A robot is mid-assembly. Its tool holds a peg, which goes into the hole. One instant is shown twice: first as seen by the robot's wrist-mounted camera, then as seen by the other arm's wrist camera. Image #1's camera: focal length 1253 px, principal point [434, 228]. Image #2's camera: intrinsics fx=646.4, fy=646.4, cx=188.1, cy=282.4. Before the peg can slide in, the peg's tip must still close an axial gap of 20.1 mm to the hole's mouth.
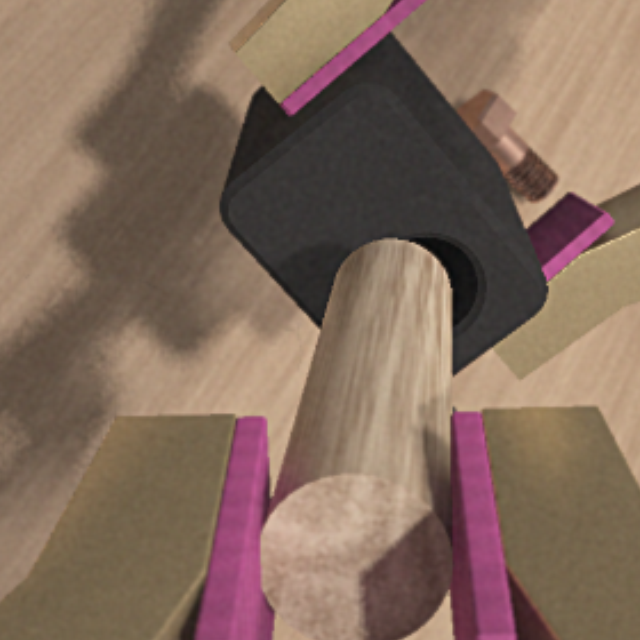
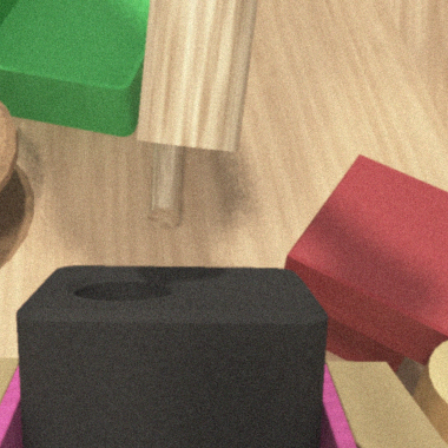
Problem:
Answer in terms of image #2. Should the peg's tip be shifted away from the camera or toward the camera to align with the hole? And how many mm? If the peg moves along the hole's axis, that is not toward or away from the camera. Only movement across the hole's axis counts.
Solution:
Away, 1 mm

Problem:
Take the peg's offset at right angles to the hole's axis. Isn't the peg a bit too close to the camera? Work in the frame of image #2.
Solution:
Yes

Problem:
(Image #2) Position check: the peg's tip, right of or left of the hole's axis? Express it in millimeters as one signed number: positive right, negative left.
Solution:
9

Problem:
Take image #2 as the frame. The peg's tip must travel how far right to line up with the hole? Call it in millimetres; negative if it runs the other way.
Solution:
-9
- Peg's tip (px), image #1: [392, 296]
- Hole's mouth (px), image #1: [425, 290]
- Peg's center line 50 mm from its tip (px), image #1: [364, 493]
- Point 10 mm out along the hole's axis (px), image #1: [430, 319]
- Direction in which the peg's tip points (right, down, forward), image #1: [0.01, -0.26, 0.96]
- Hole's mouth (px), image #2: [123, 285]
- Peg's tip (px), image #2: [187, 145]
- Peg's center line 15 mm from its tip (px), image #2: [200, 30]
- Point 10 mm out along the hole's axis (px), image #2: [122, 217]
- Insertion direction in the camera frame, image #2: [-0.01, 0.97, 0.24]
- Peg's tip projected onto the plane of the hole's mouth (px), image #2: [186, 287]
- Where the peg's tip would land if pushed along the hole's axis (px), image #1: [386, 239]

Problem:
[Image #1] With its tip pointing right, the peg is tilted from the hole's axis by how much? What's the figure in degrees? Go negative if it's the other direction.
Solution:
4

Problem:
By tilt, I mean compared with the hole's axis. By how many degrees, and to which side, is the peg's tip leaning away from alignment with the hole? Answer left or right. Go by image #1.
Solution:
4 degrees, right
